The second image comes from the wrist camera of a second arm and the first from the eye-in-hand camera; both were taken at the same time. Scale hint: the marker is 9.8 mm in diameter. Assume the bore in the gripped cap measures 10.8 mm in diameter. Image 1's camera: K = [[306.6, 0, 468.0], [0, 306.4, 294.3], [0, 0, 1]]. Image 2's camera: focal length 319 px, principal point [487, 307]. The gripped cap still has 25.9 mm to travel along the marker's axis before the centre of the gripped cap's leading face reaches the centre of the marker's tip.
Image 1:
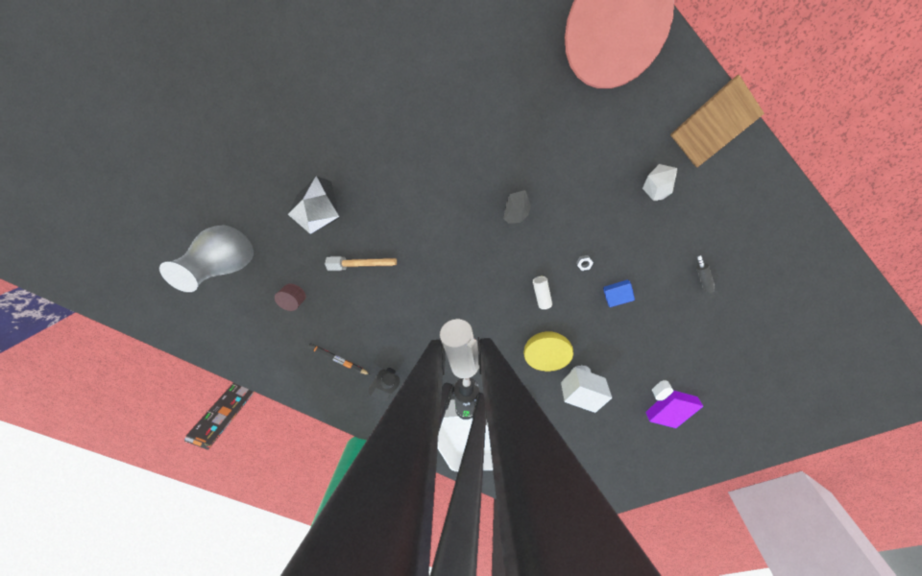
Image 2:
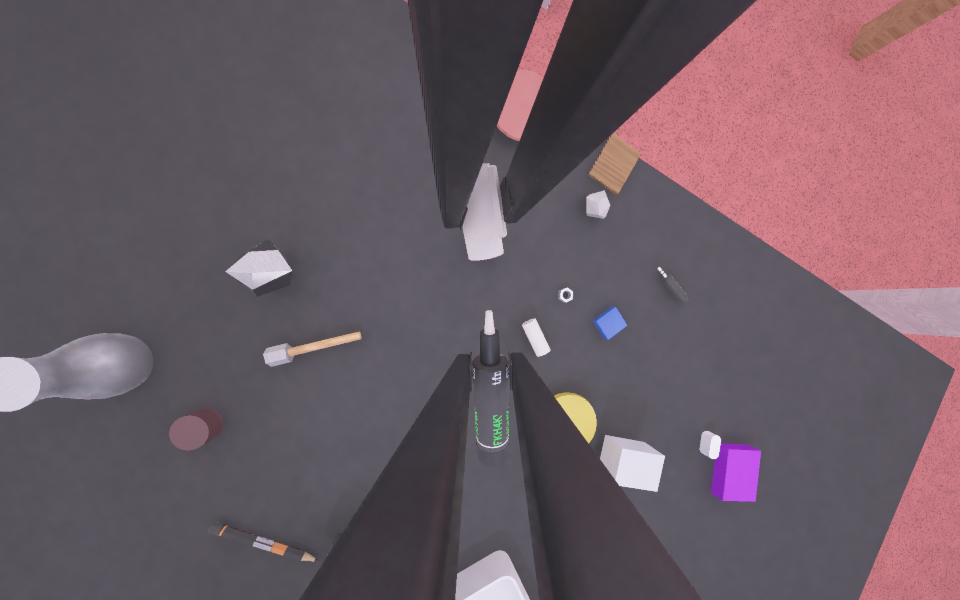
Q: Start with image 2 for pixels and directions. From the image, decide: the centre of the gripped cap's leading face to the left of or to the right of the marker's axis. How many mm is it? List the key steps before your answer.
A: Leading end at [486, 256], marker at [488, 311]
Gap along the axis ≈ 25.9 mm
Pushed straight on, it lands at [488, 313]
Its miss has a component of 1.0 px to the left
Scale that way ≈ 2.24 px/mm
Offset = 1.0 / 2.24 = 0.4 mm
So: 0.4 mm left
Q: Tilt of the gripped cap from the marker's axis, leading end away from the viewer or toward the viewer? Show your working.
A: If it were straight, the gripped cap would be seen about 75° from end-on
It's seen about 80° from end-on
Its back end leans 80 - 75 = 5° away from the viewer, so its leading end points toward the viewer
So: Toward
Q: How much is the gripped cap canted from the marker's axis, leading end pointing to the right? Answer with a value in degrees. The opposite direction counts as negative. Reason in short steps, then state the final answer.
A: Leading end at [486, 256]
20 mm back along its center line: [477, 205]
If it were straight, that would be at [484, 205]
The difference has a component of 7.7 px to the left
At about 2.58 px/mm, that's 7.7 / 2.58 = 3.0 mm
Its back end leans asin(3.0 / 20) = 9° that way, so its leading end points to the right
So: 9
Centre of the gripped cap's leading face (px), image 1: [465, 365]
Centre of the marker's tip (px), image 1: [466, 377]
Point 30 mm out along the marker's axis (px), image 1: [466, 360]
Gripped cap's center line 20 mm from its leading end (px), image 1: [460, 347]
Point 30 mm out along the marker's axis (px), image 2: [487, 245]
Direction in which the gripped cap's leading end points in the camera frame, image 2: [0.18, 0.93, 0.33]
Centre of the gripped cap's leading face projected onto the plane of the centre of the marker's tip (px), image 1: [465, 380]
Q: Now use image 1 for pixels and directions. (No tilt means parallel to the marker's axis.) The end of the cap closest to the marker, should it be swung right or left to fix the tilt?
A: It should be swung left.
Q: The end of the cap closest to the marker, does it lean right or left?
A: It leans right.
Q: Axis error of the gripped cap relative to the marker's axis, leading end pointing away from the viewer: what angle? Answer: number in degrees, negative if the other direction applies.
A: -6
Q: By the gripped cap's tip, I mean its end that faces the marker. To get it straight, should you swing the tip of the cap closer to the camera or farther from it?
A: farther
